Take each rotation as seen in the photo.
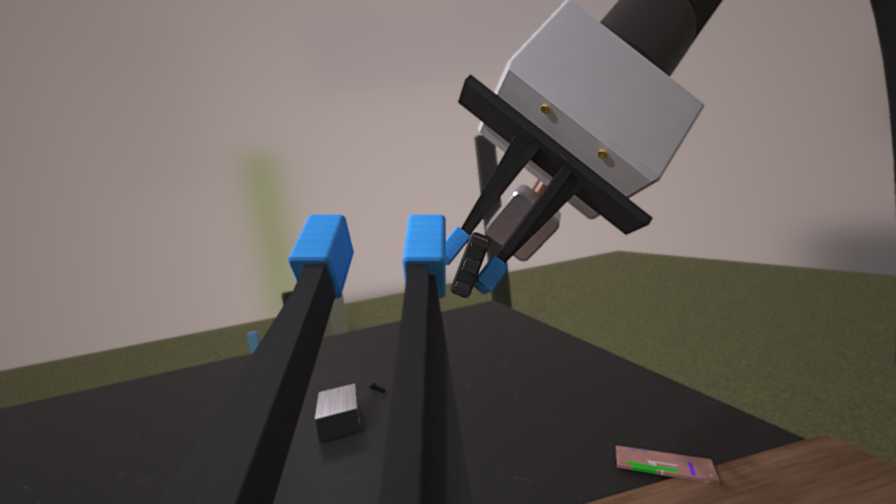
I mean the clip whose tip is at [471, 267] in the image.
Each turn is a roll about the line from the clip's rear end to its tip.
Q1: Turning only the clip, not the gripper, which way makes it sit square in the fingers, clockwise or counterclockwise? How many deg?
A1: Clockwise, 18°
